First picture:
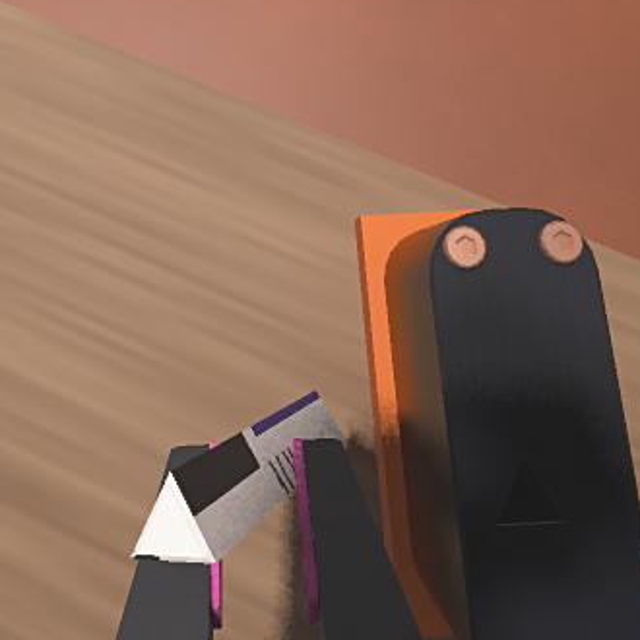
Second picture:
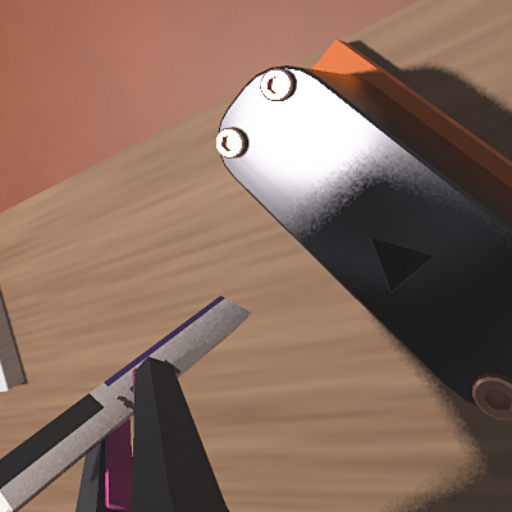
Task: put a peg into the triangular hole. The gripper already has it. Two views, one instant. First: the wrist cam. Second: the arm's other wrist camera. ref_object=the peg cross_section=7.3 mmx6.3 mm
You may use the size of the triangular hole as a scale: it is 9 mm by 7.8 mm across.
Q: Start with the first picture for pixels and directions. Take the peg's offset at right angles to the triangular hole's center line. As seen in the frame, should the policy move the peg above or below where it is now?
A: Below
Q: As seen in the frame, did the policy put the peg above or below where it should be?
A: Above
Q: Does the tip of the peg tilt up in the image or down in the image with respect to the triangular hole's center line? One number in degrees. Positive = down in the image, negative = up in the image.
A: -1
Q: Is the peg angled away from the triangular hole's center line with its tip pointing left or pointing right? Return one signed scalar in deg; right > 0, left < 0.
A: +18
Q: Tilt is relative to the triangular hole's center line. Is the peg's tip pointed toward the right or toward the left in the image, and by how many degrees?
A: Toward the right, 18°
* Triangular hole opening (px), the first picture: (529, 501)
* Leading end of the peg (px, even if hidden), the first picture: (319, 422)
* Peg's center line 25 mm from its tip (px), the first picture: (268, 459)
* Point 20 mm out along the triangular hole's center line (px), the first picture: (590, 546)
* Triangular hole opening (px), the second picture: (397, 262)
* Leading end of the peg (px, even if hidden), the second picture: (237, 311)
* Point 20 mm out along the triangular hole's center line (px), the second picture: (368, 298)
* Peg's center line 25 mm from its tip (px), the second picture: (146, 384)
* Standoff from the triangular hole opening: 2.3 mm
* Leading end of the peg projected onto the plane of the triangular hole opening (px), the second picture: (242, 307)
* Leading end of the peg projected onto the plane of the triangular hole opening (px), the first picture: (317, 419)
